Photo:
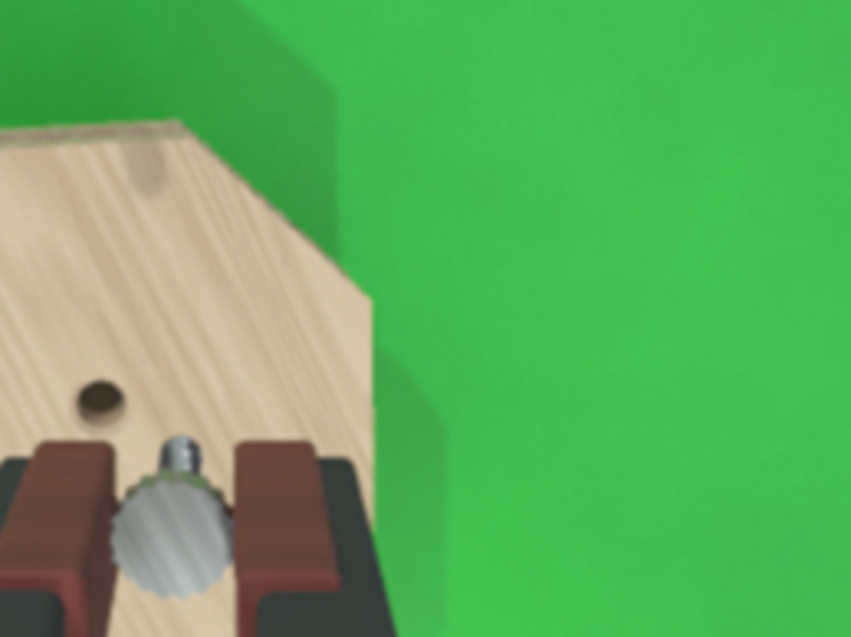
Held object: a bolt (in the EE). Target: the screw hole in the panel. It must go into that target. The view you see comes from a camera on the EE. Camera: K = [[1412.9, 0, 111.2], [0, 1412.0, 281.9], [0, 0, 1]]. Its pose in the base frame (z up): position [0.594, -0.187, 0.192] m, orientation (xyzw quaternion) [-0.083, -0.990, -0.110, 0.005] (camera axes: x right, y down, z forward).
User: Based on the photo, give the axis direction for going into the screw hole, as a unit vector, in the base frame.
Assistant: [0.00, 0.00, -1.00]
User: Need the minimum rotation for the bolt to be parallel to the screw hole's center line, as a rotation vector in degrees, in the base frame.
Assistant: [-1, -6, 0]
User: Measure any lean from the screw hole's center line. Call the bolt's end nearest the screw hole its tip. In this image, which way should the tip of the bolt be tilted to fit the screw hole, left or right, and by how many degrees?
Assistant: Left, 6 degrees
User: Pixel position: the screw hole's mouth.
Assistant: (101,406)
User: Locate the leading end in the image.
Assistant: (181,455)
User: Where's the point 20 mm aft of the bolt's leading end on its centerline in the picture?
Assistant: (174,526)
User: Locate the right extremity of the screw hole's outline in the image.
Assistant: (126,402)
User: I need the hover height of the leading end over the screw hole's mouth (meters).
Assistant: 0.0231 m
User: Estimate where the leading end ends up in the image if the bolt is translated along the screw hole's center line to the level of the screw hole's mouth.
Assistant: (167,394)
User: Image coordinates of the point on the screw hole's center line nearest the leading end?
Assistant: (105,469)
